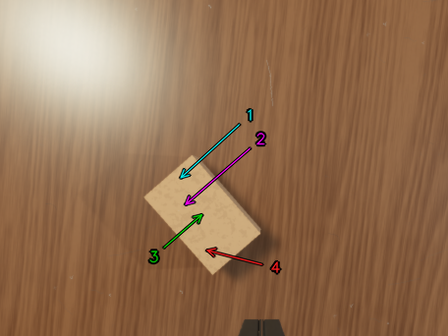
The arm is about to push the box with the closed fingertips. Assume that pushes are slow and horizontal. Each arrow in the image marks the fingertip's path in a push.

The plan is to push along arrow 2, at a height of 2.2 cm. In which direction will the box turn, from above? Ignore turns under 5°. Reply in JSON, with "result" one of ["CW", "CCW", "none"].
{"result": "CCW"}
